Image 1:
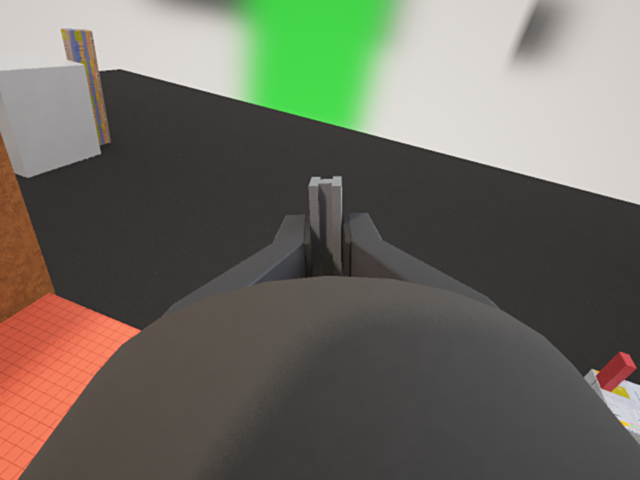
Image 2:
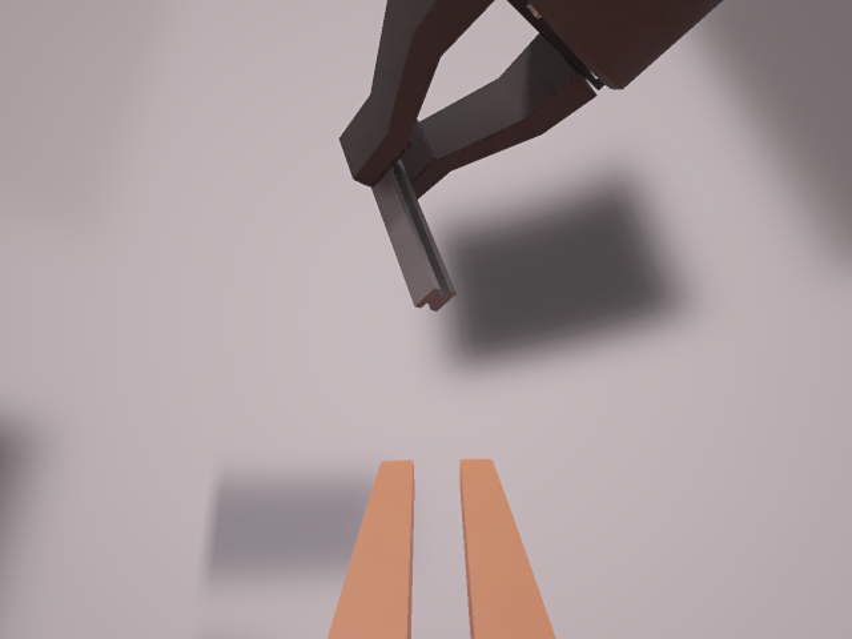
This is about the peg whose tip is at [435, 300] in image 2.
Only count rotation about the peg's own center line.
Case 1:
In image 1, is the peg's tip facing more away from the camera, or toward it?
Away
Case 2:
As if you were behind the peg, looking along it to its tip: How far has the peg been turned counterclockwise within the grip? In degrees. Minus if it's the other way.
-4.4
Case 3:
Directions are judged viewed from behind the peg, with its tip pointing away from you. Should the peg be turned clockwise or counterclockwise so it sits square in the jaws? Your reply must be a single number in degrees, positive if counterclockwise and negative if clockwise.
4.4
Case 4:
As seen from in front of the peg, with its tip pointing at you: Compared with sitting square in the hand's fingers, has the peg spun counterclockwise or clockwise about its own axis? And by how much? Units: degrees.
4.4 deg counterclockwise
